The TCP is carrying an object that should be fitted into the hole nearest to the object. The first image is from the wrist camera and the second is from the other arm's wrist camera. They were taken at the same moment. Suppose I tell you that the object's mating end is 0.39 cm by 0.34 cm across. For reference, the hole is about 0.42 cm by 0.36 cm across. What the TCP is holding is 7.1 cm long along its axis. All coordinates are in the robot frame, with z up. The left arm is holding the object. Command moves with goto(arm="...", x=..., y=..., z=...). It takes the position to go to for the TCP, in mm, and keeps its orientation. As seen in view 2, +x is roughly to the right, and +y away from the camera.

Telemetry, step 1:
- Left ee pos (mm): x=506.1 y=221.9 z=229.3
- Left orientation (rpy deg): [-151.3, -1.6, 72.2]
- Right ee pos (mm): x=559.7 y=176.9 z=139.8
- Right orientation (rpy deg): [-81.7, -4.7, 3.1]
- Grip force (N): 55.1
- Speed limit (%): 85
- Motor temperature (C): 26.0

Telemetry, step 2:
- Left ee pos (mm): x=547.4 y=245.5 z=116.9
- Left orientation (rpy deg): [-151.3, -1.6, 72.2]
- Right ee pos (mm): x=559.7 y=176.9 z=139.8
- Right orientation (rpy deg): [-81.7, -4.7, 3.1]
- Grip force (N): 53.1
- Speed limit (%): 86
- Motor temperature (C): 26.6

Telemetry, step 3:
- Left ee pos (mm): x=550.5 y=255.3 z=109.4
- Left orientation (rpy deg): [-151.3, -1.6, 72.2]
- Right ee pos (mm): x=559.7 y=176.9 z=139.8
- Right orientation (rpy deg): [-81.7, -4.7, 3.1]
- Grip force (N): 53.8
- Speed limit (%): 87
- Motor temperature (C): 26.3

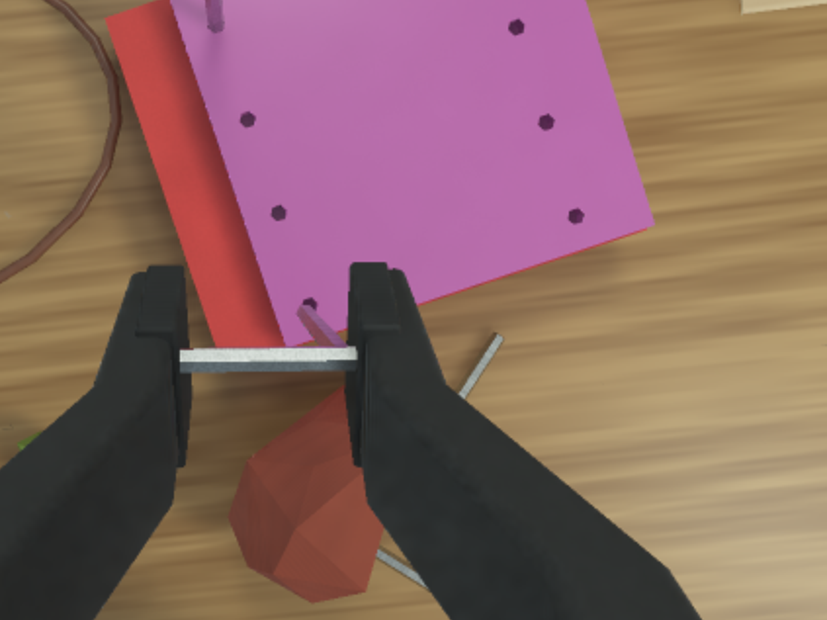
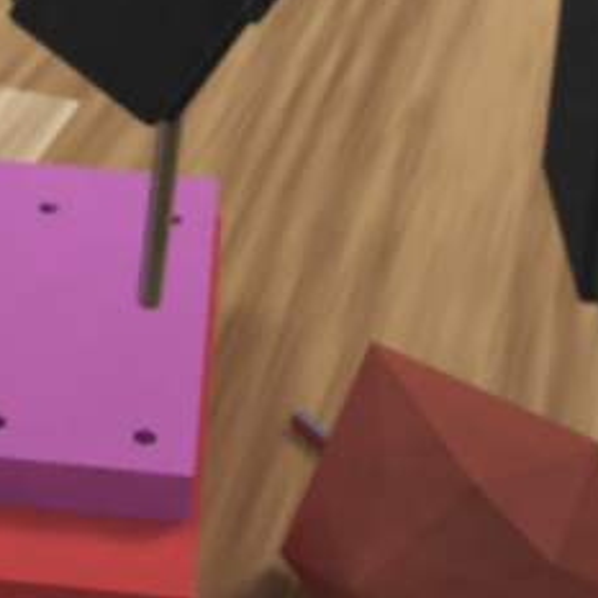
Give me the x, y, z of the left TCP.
x=550.5 y=255.3 z=109.4
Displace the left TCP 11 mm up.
goto(arm="left", x=550.5, y=255.3, z=120.4)
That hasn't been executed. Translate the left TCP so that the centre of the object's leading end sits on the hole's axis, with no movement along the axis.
goto(arm="left", x=551.2, y=258.2, z=109.4)
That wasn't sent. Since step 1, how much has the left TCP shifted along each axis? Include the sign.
x=44.4 y=33.4 z=-119.9
